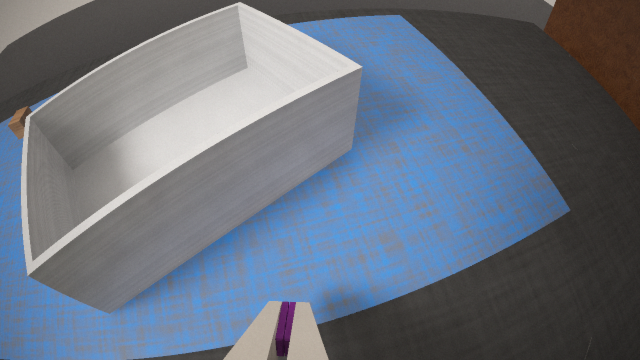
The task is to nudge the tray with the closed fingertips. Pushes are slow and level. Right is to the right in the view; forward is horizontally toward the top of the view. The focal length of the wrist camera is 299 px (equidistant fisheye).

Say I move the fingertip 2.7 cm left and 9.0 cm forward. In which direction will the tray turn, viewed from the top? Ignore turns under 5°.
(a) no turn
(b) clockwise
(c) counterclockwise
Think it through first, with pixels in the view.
The push goes from [289, 309] to [247, 127].
In the view, it goes mostly up.
The center of mass is at [175, 137].
The push's line passes right of the center of mass.
Pushing up, right of the center of mass, turns it counterclockwise.
Answer: c
